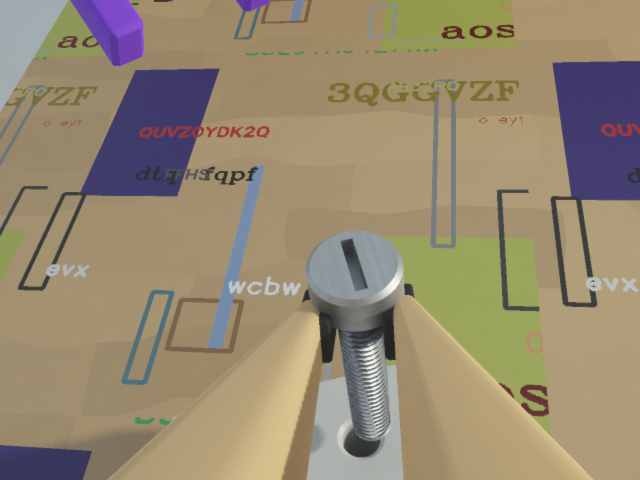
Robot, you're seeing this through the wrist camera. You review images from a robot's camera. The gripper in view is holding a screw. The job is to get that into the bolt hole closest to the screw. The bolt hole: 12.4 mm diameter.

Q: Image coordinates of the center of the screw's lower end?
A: (371, 424)
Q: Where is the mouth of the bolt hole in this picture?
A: (361, 437)
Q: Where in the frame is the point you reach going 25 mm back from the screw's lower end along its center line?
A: (366, 381)
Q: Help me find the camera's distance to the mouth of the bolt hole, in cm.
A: 24.7 cm
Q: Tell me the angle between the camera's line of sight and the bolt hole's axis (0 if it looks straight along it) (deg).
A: 26.9
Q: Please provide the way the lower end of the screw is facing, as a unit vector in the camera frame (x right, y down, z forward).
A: [0.10, 0.66, 0.74]
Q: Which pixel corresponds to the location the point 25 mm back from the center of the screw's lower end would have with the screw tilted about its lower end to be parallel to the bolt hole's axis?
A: (366, 381)
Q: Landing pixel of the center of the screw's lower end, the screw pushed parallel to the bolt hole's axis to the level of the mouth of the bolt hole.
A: (373, 438)
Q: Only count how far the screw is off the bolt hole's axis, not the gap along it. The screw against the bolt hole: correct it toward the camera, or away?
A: away
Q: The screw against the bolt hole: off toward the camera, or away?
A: toward the camera
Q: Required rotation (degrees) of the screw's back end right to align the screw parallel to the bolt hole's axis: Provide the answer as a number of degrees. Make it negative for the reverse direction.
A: 0.0
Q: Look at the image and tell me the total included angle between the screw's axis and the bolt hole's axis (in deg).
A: 0.0
